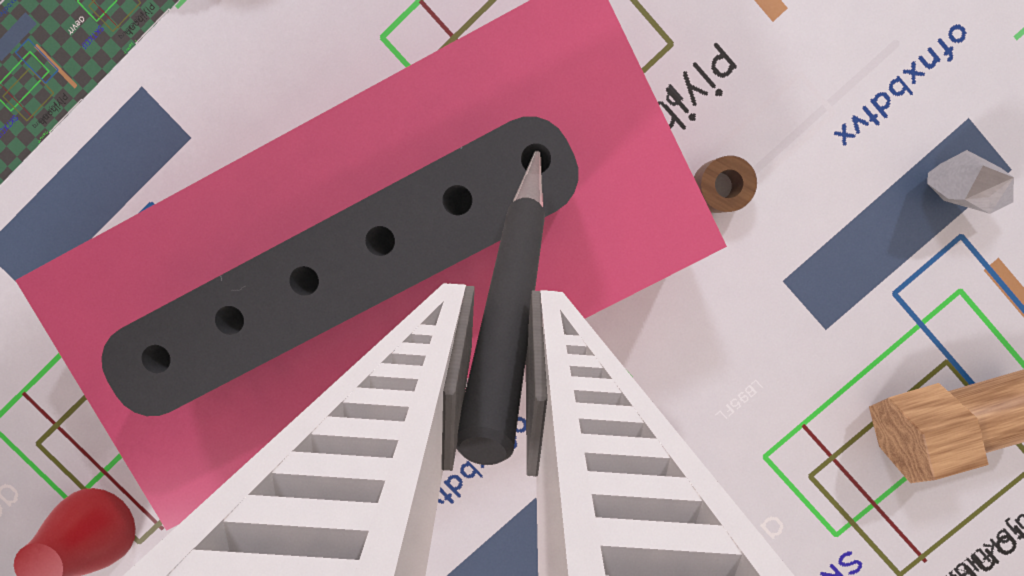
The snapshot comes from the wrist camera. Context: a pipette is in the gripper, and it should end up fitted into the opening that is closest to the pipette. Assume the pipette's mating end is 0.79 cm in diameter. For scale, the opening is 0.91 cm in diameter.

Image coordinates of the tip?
[537, 153]

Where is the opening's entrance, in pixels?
[536, 158]

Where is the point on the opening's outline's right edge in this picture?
[551, 158]

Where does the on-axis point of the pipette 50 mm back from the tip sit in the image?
[517, 260]

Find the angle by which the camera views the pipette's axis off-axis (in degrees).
26.1 degrees

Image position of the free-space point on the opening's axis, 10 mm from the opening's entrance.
[537, 154]

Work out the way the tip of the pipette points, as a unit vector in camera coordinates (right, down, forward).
[0.11, -0.63, 0.77]

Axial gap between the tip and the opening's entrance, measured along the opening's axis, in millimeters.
Can't tell exactly when looking along the axis: about 8 to 26 mm. A side view would settle it.

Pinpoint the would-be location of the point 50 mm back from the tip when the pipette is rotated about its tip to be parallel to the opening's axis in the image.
[545, 117]

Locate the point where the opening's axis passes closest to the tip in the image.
[537, 153]

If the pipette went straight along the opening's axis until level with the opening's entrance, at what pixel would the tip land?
[536, 158]

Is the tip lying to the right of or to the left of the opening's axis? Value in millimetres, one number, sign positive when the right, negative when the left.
0

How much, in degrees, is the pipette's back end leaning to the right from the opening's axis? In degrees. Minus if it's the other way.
-6.1

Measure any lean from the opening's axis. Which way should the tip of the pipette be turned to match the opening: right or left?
Left

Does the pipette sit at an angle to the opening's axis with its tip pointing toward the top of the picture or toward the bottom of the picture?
up

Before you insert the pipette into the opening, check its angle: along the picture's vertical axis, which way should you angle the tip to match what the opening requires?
Down

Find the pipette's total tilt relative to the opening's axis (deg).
34.1 degrees
